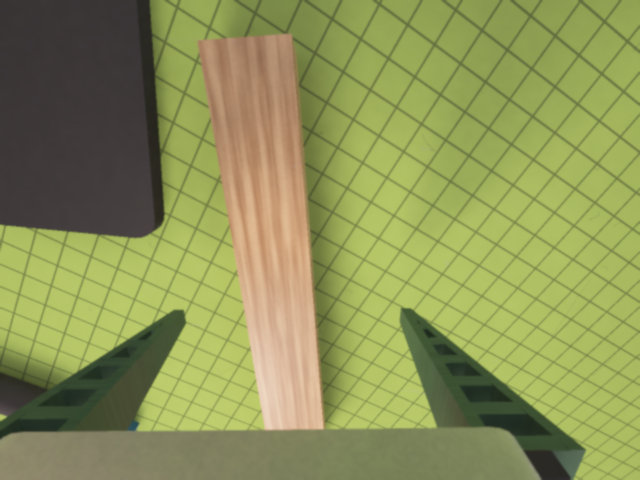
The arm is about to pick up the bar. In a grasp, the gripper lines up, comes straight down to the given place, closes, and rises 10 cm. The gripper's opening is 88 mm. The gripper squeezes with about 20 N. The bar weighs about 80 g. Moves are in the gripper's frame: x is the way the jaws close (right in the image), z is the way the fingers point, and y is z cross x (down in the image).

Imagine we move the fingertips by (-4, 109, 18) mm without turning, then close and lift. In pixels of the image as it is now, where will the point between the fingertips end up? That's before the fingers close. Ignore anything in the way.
(294, 453)

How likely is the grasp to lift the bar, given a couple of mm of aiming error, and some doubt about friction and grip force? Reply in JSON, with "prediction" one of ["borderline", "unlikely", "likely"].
{"prediction": "unlikely"}
